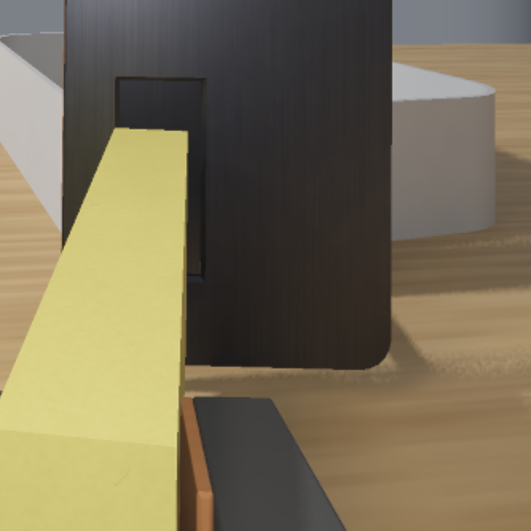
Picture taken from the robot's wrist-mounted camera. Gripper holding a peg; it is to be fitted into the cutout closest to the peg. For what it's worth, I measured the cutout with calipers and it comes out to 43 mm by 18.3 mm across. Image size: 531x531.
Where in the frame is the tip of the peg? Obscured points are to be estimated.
[150, 222]
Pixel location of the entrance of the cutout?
[160, 179]
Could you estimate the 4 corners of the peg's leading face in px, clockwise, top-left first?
[114, 128], [187, 131], [186, 319], [112, 313]
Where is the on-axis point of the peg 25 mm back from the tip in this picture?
[142, 270]
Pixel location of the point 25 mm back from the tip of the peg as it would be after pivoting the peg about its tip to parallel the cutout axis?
[157, 271]
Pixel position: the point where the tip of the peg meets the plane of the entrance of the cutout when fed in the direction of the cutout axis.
[149, 221]
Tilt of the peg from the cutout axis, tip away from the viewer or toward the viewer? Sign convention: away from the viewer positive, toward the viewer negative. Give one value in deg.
1.5
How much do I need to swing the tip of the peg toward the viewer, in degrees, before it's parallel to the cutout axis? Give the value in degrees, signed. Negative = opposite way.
1.5
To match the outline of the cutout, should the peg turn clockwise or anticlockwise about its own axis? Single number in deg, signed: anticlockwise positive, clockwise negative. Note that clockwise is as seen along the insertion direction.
0.0
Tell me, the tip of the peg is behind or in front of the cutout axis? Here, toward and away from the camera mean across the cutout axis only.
Behind
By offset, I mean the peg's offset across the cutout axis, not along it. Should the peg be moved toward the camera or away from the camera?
toward the camera
